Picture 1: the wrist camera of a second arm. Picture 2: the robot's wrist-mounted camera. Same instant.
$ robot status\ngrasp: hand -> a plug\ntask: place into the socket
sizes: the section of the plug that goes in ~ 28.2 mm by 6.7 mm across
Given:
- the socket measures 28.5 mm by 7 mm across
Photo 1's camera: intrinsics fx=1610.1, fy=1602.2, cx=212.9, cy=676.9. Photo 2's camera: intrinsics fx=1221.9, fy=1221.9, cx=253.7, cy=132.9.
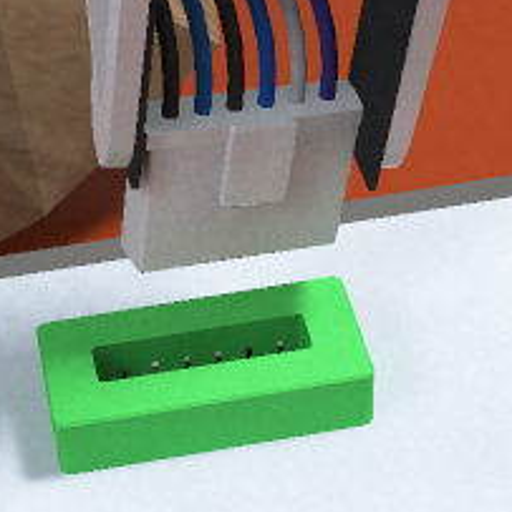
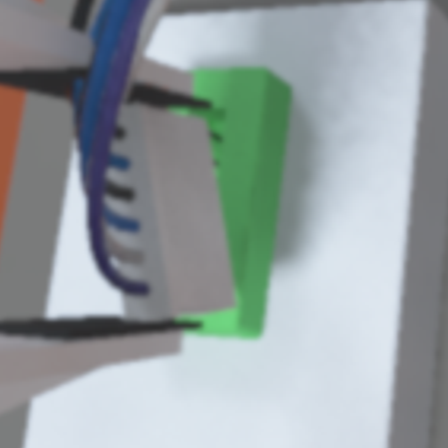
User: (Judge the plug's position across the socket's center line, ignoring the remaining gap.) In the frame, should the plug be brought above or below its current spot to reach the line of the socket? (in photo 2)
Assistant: Above
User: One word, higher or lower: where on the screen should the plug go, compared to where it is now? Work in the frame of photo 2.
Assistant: higher
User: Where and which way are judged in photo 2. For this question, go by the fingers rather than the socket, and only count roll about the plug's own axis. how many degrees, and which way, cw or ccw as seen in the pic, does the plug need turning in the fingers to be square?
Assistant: 13° cw
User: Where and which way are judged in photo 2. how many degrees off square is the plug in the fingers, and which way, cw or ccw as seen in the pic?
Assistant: 13° ccw
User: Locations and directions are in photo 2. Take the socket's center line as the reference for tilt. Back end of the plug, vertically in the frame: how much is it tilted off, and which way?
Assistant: 9°, down
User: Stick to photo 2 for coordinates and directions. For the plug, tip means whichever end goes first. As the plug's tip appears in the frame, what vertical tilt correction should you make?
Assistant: Tip tilted down
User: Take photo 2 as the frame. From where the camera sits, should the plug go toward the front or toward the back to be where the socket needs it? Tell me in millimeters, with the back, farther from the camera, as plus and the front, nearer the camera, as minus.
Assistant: +9 mm
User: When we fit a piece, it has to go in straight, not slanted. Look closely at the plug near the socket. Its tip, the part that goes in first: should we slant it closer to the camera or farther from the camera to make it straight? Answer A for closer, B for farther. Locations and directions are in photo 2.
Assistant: A
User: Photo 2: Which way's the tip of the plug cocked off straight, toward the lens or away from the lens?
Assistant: Away
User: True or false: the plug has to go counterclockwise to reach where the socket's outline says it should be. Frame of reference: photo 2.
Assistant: False.
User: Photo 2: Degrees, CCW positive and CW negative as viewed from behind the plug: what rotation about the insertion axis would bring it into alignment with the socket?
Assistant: -13°
